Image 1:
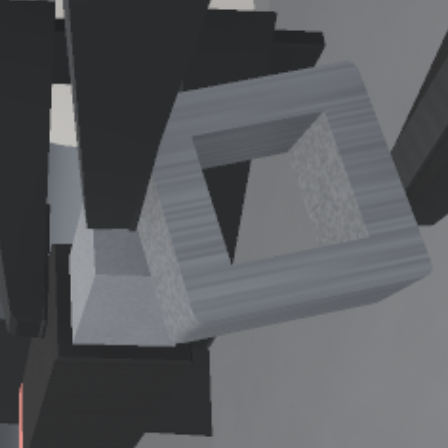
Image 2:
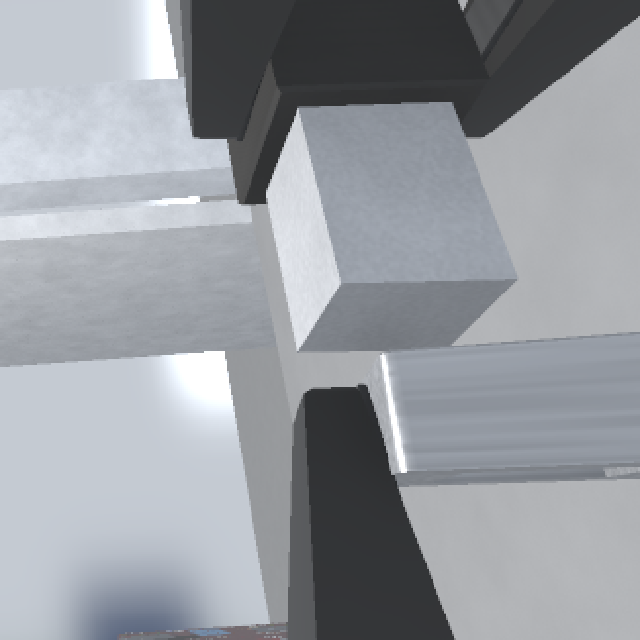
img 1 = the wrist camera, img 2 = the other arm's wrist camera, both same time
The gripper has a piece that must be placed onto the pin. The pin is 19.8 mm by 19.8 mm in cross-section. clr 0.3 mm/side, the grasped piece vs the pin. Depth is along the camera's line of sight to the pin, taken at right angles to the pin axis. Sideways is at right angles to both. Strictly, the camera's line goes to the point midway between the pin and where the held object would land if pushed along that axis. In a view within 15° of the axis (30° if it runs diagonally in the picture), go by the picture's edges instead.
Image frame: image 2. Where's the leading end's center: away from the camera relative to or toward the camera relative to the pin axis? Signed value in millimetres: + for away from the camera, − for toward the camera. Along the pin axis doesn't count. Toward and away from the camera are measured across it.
8.7

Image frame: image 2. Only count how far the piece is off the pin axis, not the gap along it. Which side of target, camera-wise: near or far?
Far.

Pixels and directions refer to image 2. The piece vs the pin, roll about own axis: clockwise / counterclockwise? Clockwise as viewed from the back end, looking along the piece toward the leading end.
Counterclockwise

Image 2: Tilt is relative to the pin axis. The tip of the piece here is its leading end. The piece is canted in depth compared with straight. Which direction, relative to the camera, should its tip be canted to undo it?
Away from the camera

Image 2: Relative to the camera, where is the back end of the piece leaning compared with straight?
Away from the camera

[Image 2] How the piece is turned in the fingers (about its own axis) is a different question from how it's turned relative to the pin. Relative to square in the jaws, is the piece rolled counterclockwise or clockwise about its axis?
Counterclockwise

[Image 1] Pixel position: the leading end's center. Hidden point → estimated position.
x=245, y=221

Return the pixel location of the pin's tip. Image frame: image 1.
x=151, y=225

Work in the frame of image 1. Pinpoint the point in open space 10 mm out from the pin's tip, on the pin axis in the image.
x=166, y=189

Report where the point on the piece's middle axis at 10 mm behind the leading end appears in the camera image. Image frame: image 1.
x=271, y=193

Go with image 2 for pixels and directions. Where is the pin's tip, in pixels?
x=397, y=319

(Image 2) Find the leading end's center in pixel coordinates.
x=513, y=368

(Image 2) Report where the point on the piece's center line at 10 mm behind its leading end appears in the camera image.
x=533, y=451

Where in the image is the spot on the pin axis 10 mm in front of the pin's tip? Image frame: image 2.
x=418, y=395

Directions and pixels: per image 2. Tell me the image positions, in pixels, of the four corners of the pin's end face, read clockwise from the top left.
x=340, y=283, x=518, y=278, x=446, y=349, x=297, y=352

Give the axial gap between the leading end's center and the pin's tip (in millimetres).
5.7 mm

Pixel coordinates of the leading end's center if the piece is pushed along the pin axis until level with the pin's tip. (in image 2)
x=499, y=326

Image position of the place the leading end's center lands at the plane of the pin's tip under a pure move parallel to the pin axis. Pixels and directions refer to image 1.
x=233, y=240
